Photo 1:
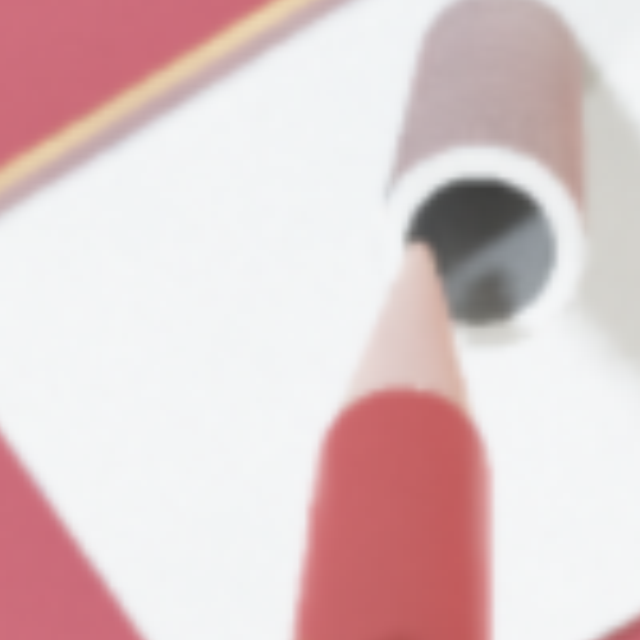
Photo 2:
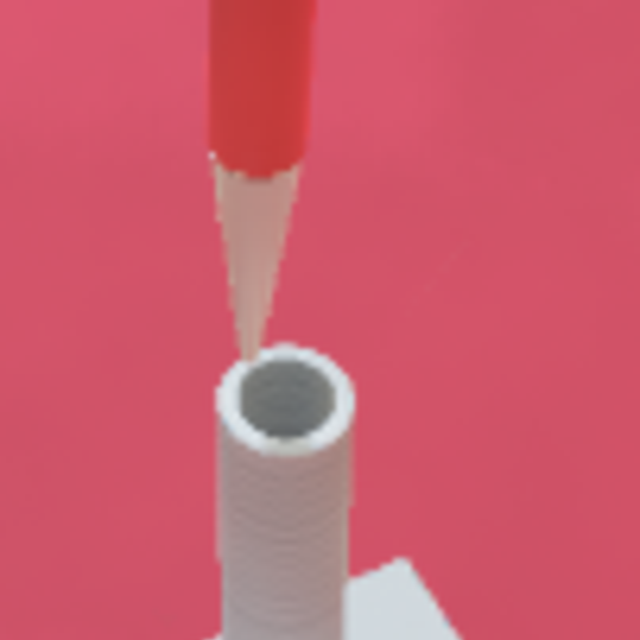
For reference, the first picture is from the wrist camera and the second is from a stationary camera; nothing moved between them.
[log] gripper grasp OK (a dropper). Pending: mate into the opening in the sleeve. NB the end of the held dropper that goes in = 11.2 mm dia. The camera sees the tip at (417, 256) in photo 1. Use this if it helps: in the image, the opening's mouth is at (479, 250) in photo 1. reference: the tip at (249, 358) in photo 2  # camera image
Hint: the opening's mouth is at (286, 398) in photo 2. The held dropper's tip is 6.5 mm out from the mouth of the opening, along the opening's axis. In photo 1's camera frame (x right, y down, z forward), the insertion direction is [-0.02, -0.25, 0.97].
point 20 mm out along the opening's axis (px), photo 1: (472, 316)
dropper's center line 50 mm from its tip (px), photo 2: (257, 119)
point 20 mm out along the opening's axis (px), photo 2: (287, 303)
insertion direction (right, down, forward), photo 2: [0.09, 0.66, 0.74]
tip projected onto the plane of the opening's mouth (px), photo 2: (249, 388)
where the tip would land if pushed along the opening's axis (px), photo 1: (421, 236)

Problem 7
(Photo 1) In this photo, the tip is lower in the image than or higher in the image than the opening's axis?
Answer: higher

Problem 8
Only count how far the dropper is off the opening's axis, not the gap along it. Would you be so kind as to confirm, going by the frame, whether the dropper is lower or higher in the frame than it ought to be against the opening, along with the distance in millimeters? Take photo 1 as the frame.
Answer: Higher, 1.2 mm

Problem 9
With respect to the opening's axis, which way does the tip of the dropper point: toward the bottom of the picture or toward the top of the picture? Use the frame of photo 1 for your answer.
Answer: up

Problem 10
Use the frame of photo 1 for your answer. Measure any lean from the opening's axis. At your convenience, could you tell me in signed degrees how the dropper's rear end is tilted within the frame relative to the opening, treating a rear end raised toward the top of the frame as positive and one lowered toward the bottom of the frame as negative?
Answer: -3°

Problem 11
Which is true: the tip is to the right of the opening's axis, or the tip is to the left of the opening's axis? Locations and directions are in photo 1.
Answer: left

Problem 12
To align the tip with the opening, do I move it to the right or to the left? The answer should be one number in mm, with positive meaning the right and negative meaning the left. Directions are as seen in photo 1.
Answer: 4.8

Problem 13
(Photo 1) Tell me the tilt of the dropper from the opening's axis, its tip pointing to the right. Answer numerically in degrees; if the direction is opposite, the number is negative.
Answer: -1

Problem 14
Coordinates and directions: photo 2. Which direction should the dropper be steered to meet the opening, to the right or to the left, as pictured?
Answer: It should be steered to the right.

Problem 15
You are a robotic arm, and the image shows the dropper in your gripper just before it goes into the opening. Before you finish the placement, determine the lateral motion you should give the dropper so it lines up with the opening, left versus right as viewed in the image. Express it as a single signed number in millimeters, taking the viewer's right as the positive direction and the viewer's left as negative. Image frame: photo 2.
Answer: +4.7 mm

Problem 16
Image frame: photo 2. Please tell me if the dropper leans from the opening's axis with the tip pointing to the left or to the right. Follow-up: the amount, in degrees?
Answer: left, 1 degree

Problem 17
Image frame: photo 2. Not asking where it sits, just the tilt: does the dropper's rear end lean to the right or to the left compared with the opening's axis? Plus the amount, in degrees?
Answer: right, 1 degree

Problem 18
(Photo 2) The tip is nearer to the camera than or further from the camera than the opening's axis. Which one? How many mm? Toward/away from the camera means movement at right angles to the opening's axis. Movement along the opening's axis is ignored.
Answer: further, 1.5 mm

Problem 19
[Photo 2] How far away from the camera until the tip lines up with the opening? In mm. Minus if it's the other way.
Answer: -1.5
